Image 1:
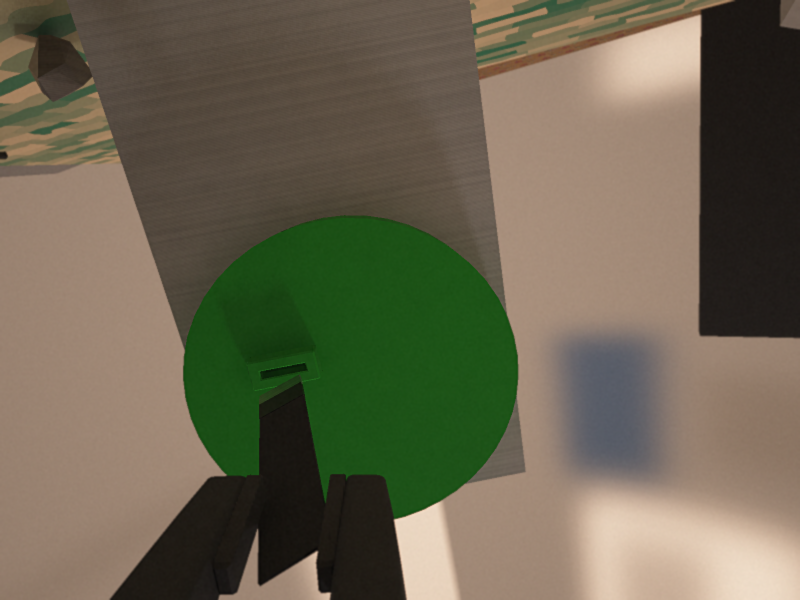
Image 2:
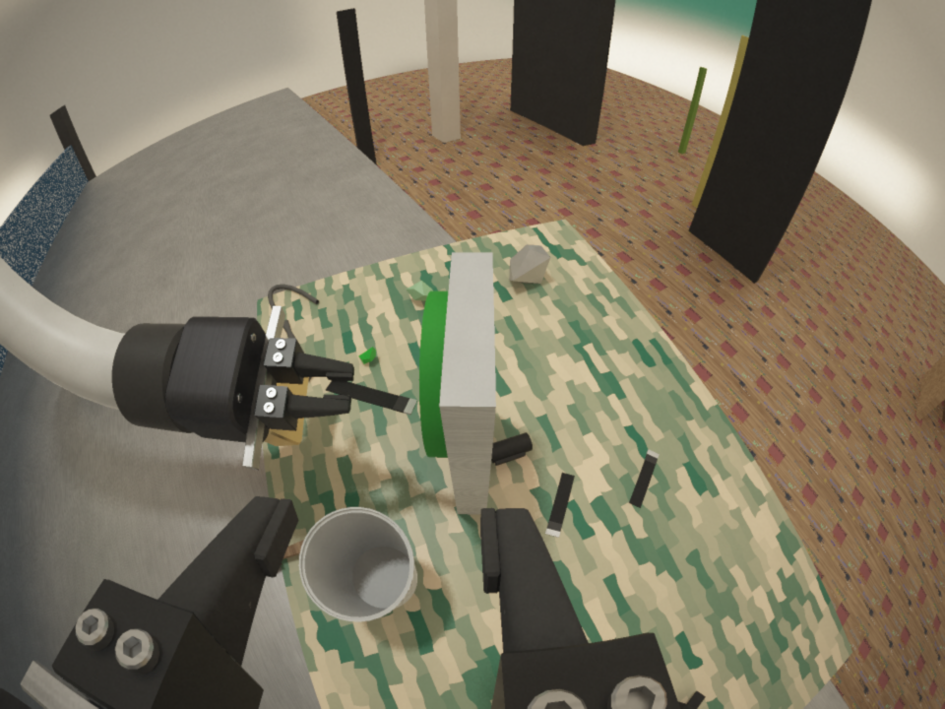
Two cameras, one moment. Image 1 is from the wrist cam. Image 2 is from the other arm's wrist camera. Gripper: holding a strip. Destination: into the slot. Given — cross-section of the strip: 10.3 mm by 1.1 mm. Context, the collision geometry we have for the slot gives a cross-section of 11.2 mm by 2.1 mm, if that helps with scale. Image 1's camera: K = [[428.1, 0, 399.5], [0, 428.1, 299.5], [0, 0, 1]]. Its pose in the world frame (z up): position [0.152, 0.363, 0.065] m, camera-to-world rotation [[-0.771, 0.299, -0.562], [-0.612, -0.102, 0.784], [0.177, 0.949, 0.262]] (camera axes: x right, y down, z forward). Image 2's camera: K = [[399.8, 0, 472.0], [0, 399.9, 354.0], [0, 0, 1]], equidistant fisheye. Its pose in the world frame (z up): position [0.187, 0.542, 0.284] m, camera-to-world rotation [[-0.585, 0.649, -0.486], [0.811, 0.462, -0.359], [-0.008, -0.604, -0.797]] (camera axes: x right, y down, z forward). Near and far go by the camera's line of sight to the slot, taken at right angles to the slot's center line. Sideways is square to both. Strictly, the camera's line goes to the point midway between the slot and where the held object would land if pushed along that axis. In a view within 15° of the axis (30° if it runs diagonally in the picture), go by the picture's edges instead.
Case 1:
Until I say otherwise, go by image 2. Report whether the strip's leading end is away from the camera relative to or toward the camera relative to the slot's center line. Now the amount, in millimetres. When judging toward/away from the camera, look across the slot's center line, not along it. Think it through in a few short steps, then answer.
Image 2: tip at (414, 407), slot at (423, 409)
Image 1: tip at (280, 386), slot at (283, 371)
Let g be the gap along the axis, d the offset away from image 2's camera, and s the offset downward in image 2
s ≈ -0.8 mm
In image 2 it looks 4.8 mm out along the axis: 0.99 g - 0.14 d = 4.8
In image 1 it looks 3.4 mm out along the axis: 0.45 g - 0.89 d + 0.13 s = 3.4
Solving: g = 4.6 mm, d = -1.6 mm
Answer: toward, 1.6 mm

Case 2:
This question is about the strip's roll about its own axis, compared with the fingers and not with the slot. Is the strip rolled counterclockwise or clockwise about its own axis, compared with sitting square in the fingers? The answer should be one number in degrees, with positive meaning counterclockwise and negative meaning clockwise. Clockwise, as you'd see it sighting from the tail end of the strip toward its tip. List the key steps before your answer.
Across its tip, its midline runs from (410, 414) to (417, 400)
Square in the fingers, that would run from (411, 416) to (417, 398)
So it's rolled about 25° counterclockwise
Answer: 25

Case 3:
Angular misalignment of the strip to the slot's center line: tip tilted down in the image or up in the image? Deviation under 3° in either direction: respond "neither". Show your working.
Tip at (414, 407)
30 mm back along its center line: (361, 393)
If it were straight, that would be at (358, 405)
The difference has a component of 12.9 px up in the image
At about 1.88 px/mm, that's 12.9 / 1.88 = 6.9 mm
Its tail end leans asin(6.9 / 30) = 13° that way, so its tip points down in the image
Answer: down

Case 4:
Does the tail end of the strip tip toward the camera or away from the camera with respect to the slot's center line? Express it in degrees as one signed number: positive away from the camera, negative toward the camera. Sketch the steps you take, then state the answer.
Tip at (414, 407)
30 mm back along its center line: (361, 393)
If it were straight, that would be at (358, 405)
The difference has a component of 0.9 px away from the camera
At about 0.55 px/mm, that's 0.9 / 0.55 = 1.6 mm
Its tail end leans asin(1.6 / 30) = 3° that way, so its tip points toward the camera
Answer: 3

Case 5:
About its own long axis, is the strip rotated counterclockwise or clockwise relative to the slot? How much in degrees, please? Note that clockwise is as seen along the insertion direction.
counterclockwise, 14°
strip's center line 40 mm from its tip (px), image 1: (291, 509)
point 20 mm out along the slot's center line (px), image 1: (262, 413)
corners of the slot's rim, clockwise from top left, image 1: (259, 371), (304, 363), (306, 370), (261, 379)
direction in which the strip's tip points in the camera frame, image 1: [-0.29, -0.27, 0.92]
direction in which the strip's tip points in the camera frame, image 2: [0.97, 0.23, -0.10]
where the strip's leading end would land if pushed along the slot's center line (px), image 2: (422, 407)
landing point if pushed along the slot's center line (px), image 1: (284, 378)
